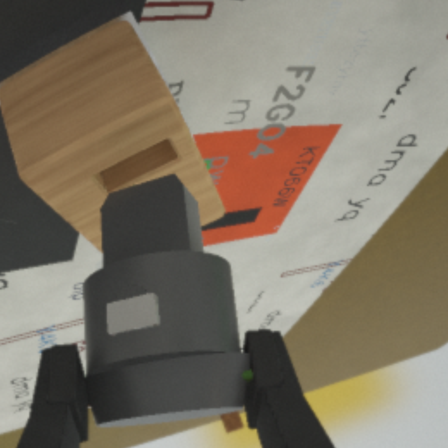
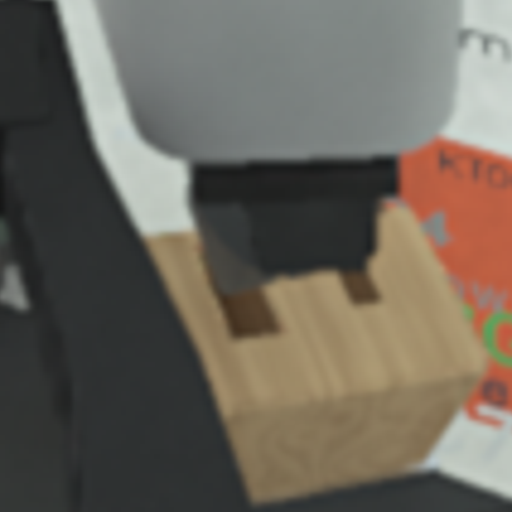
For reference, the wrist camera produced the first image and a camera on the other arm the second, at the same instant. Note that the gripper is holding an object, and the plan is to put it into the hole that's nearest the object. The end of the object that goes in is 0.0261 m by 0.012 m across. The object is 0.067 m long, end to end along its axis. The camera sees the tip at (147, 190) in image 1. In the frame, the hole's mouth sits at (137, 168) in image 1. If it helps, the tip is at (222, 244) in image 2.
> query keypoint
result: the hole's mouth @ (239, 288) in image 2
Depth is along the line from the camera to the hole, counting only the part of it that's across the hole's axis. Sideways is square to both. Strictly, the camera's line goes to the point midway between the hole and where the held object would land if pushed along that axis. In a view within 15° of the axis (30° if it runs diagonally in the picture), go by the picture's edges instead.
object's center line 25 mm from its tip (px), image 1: (154, 266)
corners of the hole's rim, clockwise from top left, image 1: (93, 177), (168, 139), (179, 160), (108, 194)
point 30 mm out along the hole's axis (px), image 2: (273, 198)
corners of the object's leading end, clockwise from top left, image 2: (186, 206), (225, 198), (259, 283), (219, 292)
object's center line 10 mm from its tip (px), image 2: (237, 224)
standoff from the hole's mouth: 15.2 mm
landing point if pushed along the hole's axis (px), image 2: (207, 289)
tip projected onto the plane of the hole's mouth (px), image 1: (131, 154)

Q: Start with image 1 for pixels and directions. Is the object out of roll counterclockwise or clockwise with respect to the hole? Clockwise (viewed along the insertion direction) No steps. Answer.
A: counterclockwise

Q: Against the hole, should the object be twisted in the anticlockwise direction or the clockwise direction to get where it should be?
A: clockwise

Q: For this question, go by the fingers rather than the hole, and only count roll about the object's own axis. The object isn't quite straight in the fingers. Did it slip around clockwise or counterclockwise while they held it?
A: It slipped around counterclockwise, 23 degrees.

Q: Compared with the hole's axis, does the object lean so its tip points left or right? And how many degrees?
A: 15° right

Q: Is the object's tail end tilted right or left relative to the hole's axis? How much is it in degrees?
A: 15° left

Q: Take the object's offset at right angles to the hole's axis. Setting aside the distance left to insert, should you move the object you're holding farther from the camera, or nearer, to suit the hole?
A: Farther

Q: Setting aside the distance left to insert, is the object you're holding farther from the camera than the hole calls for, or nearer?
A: Nearer

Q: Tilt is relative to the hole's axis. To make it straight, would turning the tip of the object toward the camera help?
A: No

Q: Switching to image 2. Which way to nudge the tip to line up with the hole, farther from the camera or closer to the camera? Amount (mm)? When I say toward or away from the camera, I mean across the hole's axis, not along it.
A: 3.5 mm farther

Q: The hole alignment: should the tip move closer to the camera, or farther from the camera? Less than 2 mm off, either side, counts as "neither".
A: farther

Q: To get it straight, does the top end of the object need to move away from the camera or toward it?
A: Away

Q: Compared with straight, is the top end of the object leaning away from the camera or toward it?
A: Toward
